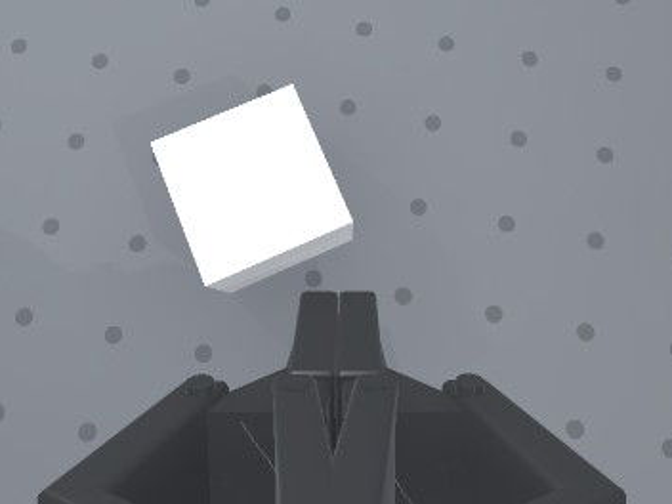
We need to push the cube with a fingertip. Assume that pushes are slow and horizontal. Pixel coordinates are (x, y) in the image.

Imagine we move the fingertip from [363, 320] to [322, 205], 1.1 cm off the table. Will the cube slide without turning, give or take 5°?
No.
